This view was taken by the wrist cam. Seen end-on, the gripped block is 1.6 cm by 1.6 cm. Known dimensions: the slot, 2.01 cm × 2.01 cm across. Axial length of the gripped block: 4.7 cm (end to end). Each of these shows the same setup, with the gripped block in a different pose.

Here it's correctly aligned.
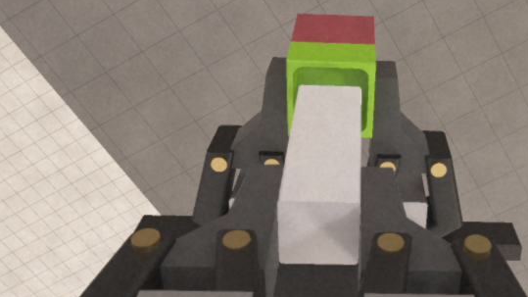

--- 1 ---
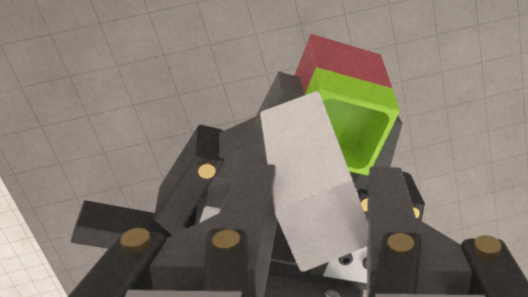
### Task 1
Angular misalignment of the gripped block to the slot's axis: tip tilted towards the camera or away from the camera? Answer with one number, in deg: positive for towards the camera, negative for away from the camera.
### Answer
-9

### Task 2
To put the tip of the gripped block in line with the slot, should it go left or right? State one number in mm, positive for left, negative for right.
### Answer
-11.7

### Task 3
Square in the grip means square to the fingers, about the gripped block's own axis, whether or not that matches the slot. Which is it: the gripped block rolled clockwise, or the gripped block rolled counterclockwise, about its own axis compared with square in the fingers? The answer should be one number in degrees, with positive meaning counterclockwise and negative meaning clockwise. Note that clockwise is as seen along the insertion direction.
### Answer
+19
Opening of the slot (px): (345, 135)
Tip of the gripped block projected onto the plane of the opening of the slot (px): (298, 120)
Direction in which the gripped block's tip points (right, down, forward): [-0.24, -0.36, 0.90]

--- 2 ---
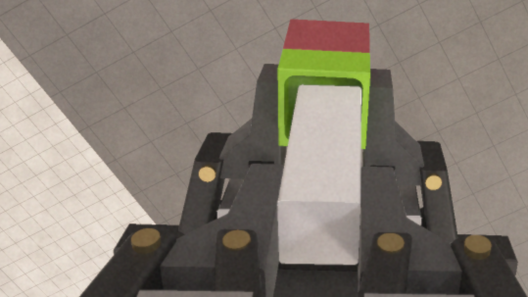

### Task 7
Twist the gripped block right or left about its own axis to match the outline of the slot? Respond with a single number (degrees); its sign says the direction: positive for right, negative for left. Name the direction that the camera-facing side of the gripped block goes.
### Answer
+1

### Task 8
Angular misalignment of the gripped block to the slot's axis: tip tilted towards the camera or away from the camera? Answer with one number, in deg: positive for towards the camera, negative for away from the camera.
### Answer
0

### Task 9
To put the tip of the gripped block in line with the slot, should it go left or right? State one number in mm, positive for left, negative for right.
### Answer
+1.7

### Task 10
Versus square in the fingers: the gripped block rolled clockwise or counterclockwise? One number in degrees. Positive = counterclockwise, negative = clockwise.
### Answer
0
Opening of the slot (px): (323, 110)
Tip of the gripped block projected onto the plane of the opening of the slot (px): (329, 112)
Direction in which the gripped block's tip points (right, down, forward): [-0.03, -0.47, 0.88]

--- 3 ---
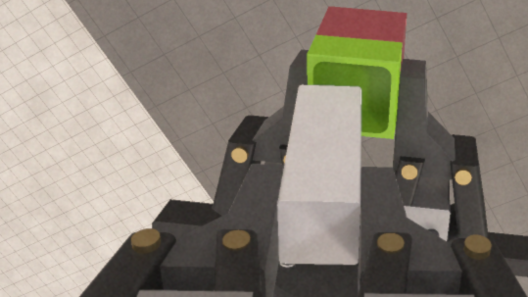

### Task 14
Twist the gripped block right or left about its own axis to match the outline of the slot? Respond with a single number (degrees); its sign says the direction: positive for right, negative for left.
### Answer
0

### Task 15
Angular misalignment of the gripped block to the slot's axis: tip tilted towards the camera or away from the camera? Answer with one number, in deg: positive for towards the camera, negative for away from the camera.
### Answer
-2

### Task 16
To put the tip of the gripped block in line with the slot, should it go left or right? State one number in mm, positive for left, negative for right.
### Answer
-4.3

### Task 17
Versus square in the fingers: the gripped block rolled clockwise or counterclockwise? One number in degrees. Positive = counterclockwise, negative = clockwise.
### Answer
0
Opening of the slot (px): (351, 98)
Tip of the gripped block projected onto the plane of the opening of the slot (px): (330, 109)
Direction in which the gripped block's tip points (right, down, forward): [-0.03, -0.47, 0.88]

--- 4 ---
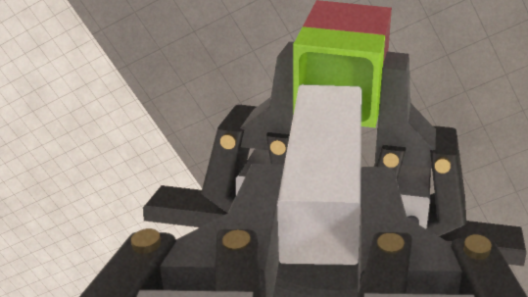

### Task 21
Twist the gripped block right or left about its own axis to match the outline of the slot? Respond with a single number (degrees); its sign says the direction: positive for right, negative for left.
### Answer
+1

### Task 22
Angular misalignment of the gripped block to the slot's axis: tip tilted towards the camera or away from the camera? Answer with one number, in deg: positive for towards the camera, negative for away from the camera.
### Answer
-3

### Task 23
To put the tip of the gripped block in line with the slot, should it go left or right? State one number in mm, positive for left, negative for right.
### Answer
+0.7

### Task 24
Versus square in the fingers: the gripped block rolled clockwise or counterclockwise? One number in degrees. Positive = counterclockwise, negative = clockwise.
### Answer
0
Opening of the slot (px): (335, 87)
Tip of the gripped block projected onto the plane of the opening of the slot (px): (335, 95)
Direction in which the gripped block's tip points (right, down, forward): [-0.03, -0.47, 0.88]

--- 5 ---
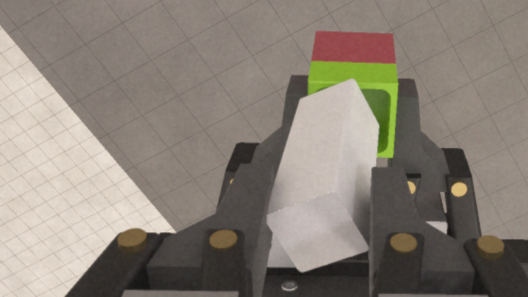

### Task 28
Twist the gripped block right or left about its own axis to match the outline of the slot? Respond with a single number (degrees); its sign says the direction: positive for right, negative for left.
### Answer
+28

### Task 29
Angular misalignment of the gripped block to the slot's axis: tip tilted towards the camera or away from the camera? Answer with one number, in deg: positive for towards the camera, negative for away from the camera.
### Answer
0

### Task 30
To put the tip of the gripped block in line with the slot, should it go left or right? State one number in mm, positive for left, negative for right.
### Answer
-3.3

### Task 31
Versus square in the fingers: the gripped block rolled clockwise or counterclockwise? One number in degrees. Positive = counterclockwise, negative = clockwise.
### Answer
+28
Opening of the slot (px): (351, 121)
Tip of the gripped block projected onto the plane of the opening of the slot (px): (339, 109)
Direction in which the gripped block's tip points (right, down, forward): [0.03, -0.47, 0.88]
